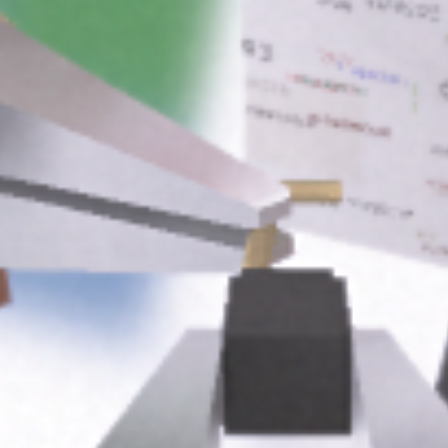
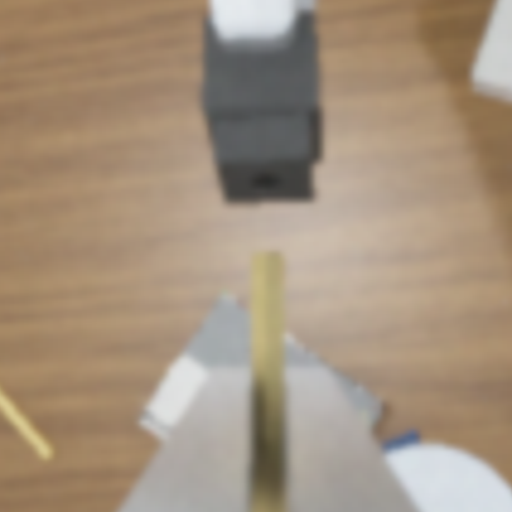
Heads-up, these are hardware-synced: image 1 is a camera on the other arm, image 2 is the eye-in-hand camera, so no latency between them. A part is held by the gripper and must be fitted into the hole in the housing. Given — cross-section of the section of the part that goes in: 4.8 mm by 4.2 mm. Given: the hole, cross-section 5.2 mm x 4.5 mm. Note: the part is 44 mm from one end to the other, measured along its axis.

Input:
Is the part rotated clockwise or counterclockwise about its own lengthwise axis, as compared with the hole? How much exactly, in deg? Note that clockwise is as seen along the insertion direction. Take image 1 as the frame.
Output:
Hard to tell from this view: probably between 13° clockwise and 21° counterclockwise. A closer look or another angle would help.
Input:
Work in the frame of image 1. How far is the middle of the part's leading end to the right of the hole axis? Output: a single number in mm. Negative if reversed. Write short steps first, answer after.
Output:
Tip at [253, 274], hole at [287, 306]
Gap along the axis ≈ 13.5 mm
Pushed straight in, it lands at [251, 310]
Its miss has a component of 35.9 px left
Scale that way ≈ 6.47 px/mm
Offset = 35.9 / 6.47 = 5.5 mm
So: -5.5
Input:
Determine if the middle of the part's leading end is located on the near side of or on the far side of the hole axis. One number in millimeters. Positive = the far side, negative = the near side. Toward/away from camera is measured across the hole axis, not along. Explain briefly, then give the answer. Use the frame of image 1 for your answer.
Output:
Image 1: tip at [253, 274], hole at [287, 306]
Image 2: tip at [268, 255], hole at [265, 183]
Let g be the gap along the axis, d the offset away from image 1's camera, and s the offset to the right in image 1
s ≈ -5.5 mm
In image 1 it looks 5.1 mm out along the axis: 0.43 g - 0.9 d - 0.04 s = 5.1
In image 2 it looks 9.5 mm out along the axis: 0.89 g - 0.06 d + 0.45 s = 9.5
Solving: g = 13.5 mm, d = 1.0 mm
So: 1.0
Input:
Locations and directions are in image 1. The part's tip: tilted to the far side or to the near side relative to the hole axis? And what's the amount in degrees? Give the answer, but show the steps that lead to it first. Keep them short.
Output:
Tip at [253, 274]
10 mm back along its center line: [258, 251]
If it were straight, that would be at [255, 251]
The difference has a component of 0.7 px to the near side
At about 5.29 px/mm, that's 0.7 / 5.29 = 0.1 mm
Its back end leans asin(0.1 / 10) = 1° that way, so its tip points to the far side
So: far side, 1°
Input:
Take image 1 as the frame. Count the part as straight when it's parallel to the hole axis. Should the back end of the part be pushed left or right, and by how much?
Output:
Left, 3°
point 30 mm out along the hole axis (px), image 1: [287, 234]
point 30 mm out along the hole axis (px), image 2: [267, 392]
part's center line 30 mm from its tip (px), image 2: [268, 494]
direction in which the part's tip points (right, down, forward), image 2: [0.00, -0.89, 0.46]
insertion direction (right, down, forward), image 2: [-0.01, -0.86, 0.51]
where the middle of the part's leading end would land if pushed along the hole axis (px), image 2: [267, 164]
